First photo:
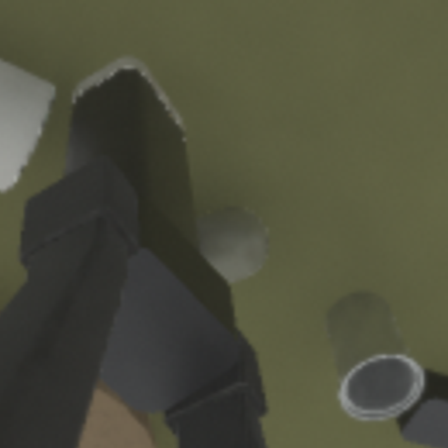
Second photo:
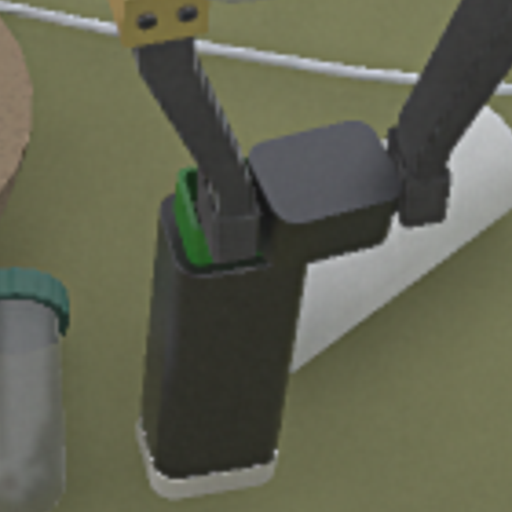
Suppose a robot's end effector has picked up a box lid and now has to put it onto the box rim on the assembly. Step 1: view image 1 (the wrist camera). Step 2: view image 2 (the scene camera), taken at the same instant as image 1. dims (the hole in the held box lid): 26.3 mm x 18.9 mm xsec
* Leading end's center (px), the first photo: (143, 278)
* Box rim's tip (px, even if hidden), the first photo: (133, 348)
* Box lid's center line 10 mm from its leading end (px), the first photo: (142, 308)
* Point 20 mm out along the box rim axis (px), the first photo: (134, 419)
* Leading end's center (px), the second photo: (312, 218)
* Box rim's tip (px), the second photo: (239, 192)
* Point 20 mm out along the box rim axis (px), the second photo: (246, 139)
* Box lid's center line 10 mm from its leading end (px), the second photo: (319, 191)
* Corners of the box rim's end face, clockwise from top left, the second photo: (174, 169), (283, 151), (305, 215), (194, 233)
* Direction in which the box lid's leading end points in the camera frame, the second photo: [-0.02, 0.63, 0.78]
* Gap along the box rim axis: 1.2 mm
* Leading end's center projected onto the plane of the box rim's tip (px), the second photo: (311, 221)
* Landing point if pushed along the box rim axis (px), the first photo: (142, 274)
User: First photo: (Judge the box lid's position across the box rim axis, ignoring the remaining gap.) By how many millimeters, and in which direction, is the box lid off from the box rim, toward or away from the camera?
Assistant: 17.3 mm toward the camera
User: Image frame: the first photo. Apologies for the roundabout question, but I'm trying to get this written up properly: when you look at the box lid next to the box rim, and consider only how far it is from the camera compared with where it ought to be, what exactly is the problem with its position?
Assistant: It's too close to the camera
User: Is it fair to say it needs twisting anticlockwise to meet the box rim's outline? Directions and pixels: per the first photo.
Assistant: No
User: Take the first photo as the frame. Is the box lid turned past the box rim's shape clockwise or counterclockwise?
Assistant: counterclockwise
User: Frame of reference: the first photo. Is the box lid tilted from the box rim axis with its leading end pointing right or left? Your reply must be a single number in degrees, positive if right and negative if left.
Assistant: +2
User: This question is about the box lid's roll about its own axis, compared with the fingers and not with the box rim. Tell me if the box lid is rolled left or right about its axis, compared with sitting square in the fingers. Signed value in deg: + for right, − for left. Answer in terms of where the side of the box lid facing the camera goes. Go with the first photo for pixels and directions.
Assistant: -8
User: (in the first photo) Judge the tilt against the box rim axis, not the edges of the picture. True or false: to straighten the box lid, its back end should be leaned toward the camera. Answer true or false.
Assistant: false
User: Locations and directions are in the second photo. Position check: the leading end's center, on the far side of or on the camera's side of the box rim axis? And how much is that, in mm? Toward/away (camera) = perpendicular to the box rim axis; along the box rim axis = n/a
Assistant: 5.0 mm to the camera's side
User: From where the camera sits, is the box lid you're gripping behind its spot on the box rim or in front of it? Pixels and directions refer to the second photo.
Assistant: In front
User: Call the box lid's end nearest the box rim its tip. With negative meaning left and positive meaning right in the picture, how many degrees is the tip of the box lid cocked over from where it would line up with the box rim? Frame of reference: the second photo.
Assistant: -4°
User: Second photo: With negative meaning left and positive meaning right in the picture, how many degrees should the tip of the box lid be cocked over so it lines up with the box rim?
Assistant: 4°
